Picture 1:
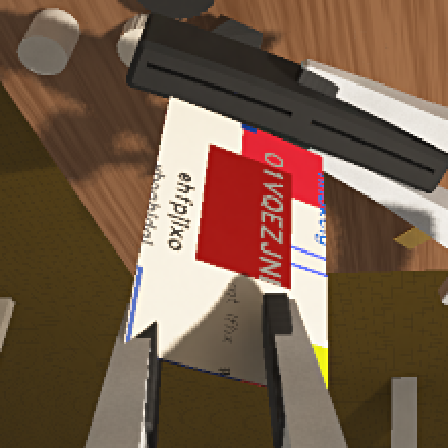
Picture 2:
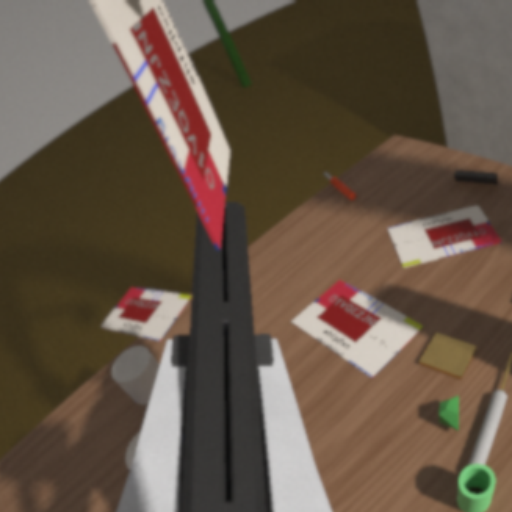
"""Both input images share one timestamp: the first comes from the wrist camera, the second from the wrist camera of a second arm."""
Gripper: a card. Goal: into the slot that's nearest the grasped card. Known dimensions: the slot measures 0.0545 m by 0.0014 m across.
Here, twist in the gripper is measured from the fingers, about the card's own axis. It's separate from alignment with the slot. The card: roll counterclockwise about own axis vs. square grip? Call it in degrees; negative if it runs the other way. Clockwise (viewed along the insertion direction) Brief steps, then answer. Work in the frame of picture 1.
Across its tip, its midline runs from (174, 98) to (318, 155)
Square in the fingers, that would run from (168, 123) to (329, 132)
So it's rolled about 25° clockwise
So: -25

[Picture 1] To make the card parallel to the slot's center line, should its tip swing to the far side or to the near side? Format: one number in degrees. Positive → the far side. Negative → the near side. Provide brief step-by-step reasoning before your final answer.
Tip at (248, 126)
50 mm back along its center line: (240, 254)
If it were straight, that would be at (262, 206)
The difference has a component of 51.0 px to the far side
At about 3.24 px/mm, that's 51.0 / 3.24 = 15.7 mm
Its rear end leans asin(15.7 / 50) = 18° that way, so its tip points to the near side
So: 18

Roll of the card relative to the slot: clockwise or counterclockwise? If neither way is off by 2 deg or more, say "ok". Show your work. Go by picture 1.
Across its tip, its midline runs from (174, 98) to (318, 155)
Matched to the slot, that would run from (172, 102) to (320, 151)
So it's rolled about 4° clockwise
So: clockwise

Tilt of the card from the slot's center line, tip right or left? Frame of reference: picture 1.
right

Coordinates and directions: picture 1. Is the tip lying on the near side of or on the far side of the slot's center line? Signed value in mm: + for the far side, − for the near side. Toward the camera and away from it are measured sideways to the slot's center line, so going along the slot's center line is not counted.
4.2

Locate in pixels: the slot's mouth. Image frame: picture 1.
(220, 89)

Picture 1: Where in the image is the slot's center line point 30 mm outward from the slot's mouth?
(223, 122)

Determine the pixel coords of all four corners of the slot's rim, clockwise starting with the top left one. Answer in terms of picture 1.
(149, 64), (289, 112), (287, 115), (148, 68)

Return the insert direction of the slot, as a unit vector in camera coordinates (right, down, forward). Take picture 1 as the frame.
[-0.03, -0.64, 0.77]

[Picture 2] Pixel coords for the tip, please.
(224, 193)

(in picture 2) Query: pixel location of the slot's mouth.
(224, 247)

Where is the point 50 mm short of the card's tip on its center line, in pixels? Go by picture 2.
(152, 38)

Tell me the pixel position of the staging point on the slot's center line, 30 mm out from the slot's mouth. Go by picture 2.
(224, 169)

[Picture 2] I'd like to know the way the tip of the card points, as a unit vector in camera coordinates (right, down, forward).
[0.35, 0.59, 0.73]

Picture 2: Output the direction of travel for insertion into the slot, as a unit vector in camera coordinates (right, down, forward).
[0.00, 0.65, 0.76]

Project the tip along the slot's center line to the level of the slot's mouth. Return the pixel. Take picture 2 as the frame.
(224, 263)

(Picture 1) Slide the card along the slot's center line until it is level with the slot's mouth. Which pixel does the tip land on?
(243, 97)
